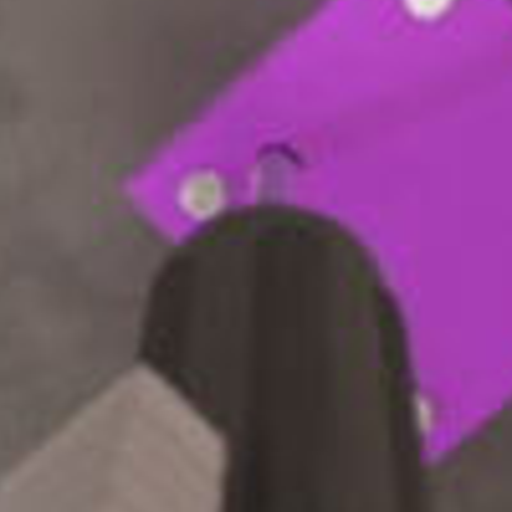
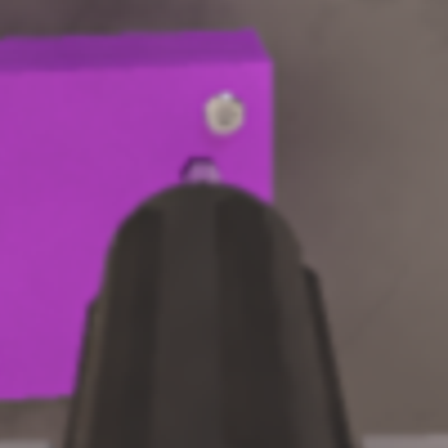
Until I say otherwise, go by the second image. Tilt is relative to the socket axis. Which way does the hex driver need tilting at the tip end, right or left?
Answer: Left
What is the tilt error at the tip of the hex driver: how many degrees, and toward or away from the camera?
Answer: 8° away from the camera
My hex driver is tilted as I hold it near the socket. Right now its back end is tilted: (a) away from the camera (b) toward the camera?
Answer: b
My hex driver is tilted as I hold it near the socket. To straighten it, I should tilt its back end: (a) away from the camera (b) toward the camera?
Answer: a
